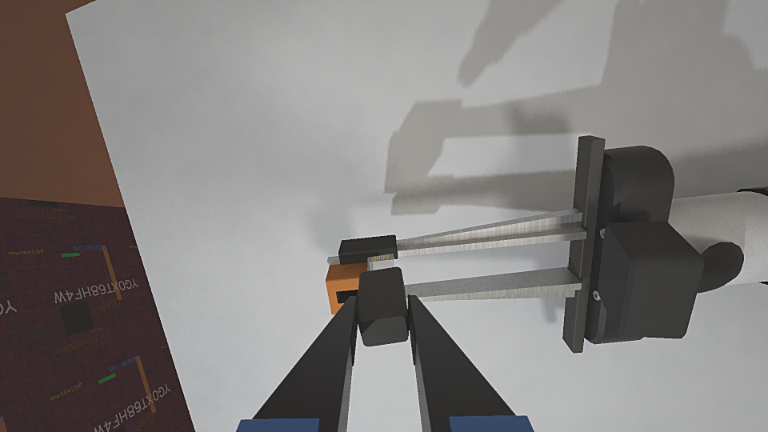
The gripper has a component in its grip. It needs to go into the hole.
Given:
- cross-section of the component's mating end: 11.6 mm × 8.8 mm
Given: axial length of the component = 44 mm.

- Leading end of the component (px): (381, 261)
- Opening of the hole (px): (349, 296)
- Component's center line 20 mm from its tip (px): (382, 288)
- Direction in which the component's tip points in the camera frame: [-0.02, -0.44, 0.90]
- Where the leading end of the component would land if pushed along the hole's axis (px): (381, 258)

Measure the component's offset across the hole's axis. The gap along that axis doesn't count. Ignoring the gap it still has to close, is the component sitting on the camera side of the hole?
Yes

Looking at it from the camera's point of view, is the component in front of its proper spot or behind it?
front

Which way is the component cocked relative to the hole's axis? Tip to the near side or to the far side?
Near side

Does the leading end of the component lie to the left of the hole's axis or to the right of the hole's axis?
Right

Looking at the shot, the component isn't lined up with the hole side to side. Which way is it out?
Right
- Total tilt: 6°
